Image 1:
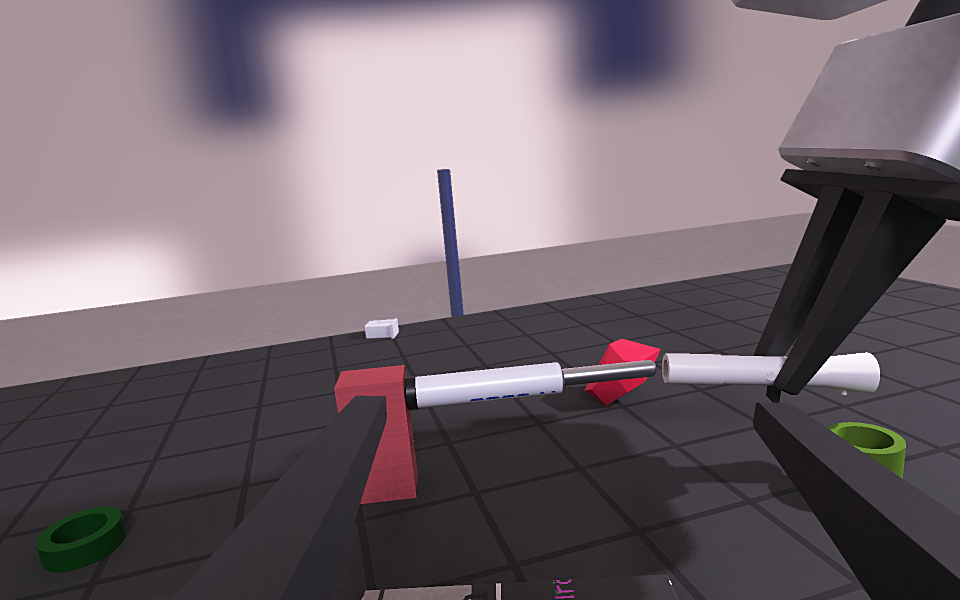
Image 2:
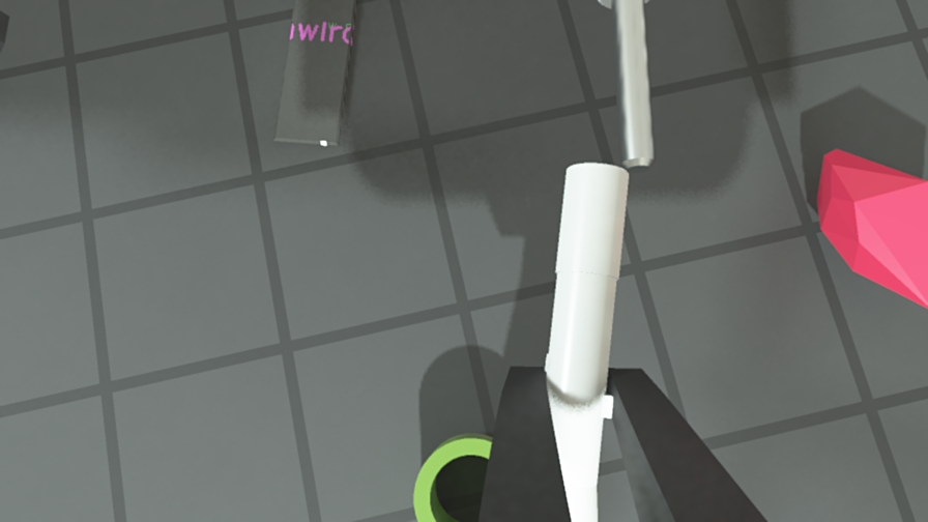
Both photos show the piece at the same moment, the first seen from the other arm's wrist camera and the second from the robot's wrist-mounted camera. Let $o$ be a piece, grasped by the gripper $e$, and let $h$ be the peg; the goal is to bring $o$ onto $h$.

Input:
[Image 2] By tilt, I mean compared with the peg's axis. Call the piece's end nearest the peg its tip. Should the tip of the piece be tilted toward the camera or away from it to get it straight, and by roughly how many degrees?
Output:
Away from the camera, 3°
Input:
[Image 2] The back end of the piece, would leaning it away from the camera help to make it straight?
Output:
No
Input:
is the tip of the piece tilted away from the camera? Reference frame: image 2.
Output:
no
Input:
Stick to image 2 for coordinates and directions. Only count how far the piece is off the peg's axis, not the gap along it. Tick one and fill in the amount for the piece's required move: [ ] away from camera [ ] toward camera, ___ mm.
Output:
Away from camera, 4.8 mm
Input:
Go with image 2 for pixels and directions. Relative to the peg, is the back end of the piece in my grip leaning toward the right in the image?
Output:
No
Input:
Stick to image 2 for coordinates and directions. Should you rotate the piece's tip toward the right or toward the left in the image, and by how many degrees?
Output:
Toward the left, 8°
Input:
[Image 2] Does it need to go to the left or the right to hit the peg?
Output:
right
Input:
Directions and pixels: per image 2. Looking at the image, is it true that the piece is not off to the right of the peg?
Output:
Yes
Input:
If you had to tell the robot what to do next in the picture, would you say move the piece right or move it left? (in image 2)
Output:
I'd say move it right.
